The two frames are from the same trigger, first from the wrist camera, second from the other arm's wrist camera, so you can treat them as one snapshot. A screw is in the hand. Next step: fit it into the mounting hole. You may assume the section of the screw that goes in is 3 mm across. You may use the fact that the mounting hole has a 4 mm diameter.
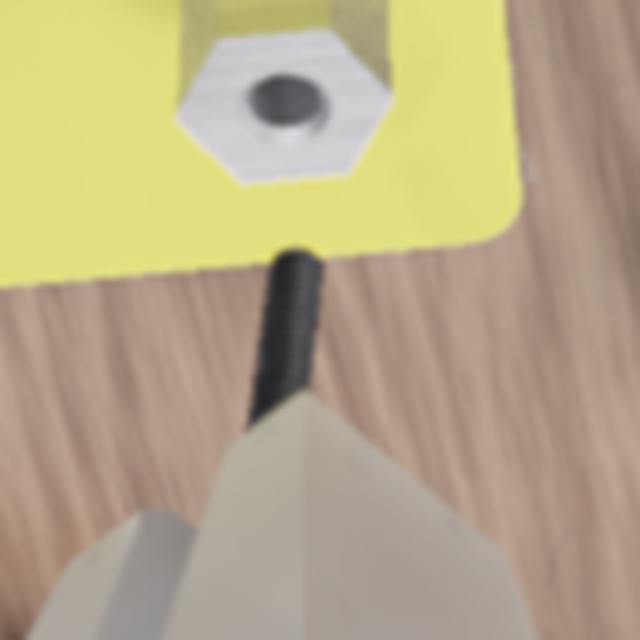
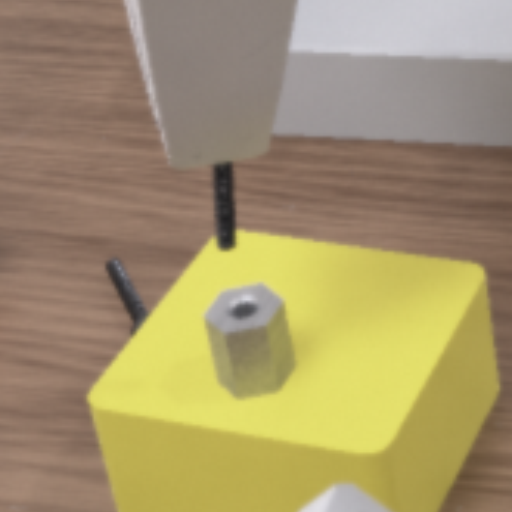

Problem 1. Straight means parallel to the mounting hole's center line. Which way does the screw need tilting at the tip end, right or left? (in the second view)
Right
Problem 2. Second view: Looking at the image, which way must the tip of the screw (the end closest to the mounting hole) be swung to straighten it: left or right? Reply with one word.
right
